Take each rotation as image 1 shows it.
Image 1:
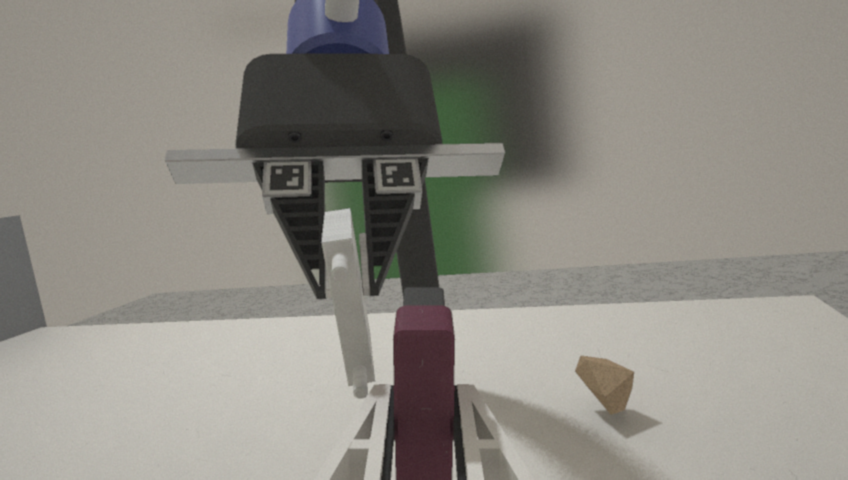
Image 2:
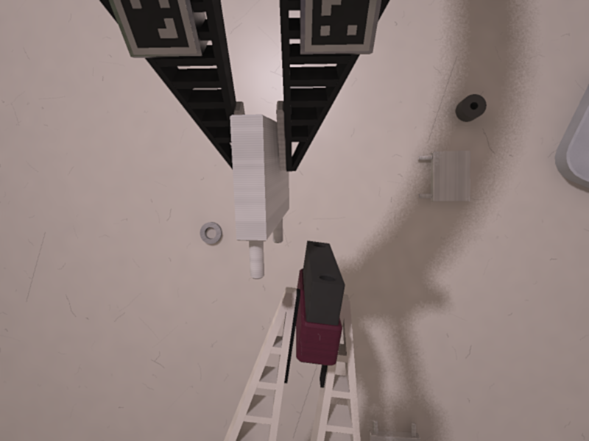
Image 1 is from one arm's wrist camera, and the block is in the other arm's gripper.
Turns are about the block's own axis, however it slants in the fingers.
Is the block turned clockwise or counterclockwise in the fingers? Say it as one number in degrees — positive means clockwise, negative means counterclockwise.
-6
